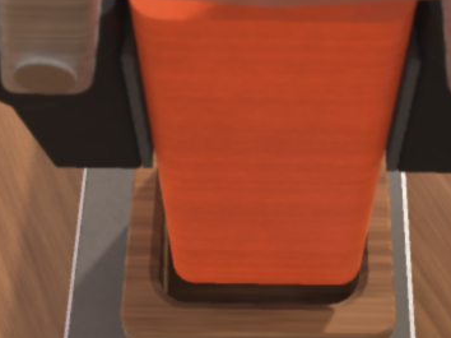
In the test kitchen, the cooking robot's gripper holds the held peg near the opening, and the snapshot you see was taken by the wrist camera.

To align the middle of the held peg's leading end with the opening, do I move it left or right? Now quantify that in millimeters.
0.9 mm left

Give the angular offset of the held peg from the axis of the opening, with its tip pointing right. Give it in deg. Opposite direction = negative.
0

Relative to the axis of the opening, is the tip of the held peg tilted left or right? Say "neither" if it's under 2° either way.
neither

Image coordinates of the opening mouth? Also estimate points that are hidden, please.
(260, 205)

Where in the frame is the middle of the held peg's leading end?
(267, 196)

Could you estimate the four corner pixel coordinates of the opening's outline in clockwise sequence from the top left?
(168, 117), (355, 119), (361, 302), (155, 299)

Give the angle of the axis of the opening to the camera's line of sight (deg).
24

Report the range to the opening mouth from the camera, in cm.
13.6 cm

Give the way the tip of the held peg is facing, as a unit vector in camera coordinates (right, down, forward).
[-0.02, 0.56, 0.83]

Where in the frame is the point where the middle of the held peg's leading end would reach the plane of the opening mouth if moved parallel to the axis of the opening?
(267, 205)

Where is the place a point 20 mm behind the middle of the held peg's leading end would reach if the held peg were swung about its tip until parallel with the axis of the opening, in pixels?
(269, 115)

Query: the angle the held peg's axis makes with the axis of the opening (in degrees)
0
